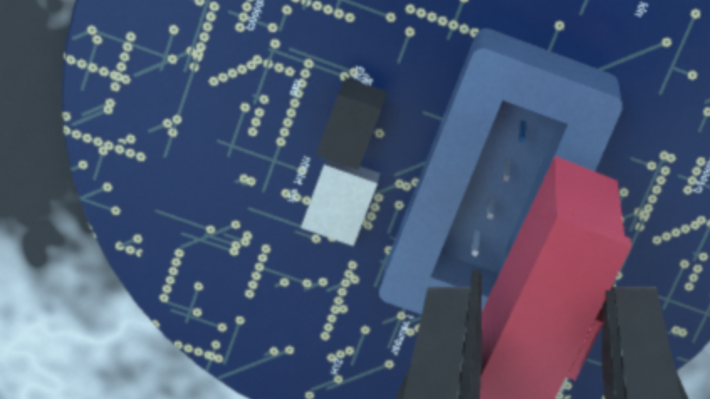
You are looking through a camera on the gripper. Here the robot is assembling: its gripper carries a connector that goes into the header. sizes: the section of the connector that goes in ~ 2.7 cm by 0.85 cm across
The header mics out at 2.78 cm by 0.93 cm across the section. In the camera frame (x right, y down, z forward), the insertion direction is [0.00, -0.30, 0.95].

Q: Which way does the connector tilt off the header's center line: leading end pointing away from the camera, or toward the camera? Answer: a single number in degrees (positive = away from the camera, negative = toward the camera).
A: 0
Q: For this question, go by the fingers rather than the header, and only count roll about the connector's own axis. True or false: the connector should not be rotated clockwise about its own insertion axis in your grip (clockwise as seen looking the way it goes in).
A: True
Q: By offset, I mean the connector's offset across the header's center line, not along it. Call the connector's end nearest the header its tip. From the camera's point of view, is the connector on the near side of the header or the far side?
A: The far side.
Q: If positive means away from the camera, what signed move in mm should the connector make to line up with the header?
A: -3.1 mm
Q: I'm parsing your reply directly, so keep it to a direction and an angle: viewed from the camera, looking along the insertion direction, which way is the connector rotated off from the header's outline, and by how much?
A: clockwise 2°
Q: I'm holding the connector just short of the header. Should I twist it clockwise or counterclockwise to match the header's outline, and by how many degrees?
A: Counterclockwise, 2 degrees.
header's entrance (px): [497, 202]
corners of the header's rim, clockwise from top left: [502, 100], [568, 124], [493, 299], [430, 277]
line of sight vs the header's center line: 25°
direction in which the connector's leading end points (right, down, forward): [0.00, -0.30, 0.95]
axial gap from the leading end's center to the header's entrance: 9.4 mm
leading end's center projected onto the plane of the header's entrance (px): [543, 224]
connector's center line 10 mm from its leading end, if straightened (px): [543, 294]
